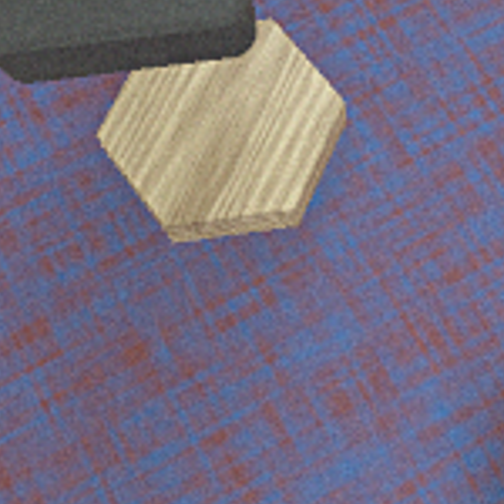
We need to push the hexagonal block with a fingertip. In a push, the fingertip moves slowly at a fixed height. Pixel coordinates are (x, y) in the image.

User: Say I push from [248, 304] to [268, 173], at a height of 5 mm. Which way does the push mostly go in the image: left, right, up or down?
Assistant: up

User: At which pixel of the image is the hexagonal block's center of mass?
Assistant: [224, 128]

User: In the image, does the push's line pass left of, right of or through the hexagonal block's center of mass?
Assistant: Right of it

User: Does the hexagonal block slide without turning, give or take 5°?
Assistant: No.
